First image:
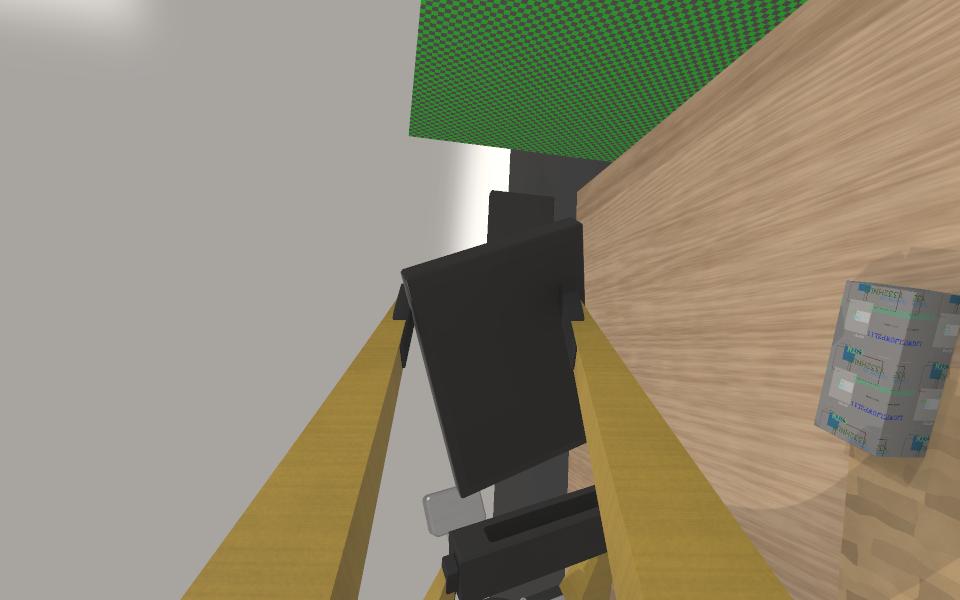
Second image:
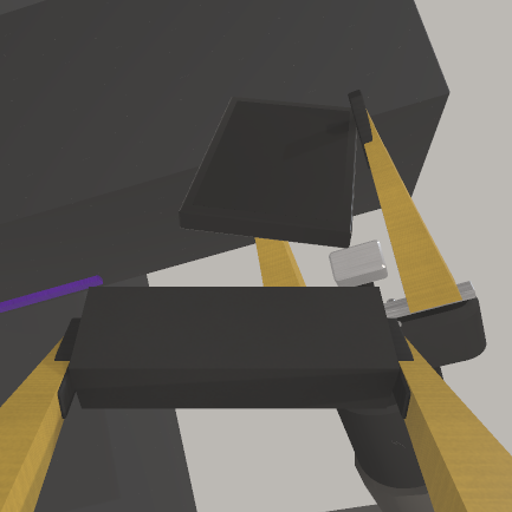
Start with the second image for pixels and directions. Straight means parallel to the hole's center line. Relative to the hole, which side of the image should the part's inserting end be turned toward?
Right

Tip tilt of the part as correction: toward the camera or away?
As correction, the tip should be tilted 4° away from the camera.

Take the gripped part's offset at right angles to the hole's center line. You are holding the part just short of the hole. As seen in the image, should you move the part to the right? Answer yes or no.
No

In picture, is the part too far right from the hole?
Yes

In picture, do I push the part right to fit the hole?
No

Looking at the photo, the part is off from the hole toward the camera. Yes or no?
No

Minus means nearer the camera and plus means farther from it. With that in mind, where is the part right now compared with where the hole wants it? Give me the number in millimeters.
+4.0 mm
